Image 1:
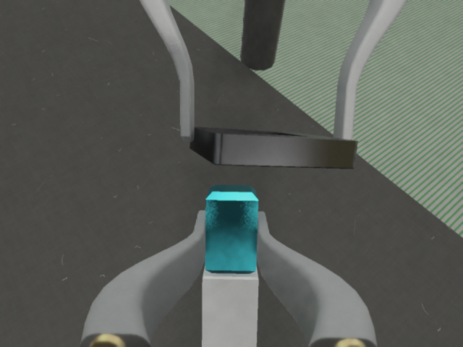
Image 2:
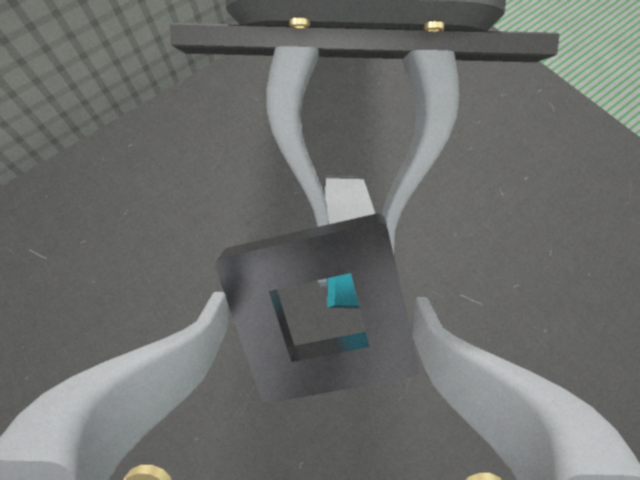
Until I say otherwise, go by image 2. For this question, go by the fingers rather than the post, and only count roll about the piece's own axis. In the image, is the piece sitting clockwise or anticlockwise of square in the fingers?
anticlockwise

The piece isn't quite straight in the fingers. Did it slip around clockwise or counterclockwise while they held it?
It slipped around counterclockwise, 16 degrees.

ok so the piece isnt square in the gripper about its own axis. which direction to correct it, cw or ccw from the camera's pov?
cw

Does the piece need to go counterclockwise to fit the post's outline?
No

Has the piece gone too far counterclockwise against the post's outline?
Yes

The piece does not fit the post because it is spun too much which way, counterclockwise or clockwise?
counterclockwise

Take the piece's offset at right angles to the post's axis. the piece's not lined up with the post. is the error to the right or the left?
to the left

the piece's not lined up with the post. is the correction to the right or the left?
to the right

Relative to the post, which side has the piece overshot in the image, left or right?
Left

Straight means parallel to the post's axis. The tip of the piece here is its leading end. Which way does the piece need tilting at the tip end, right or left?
Left
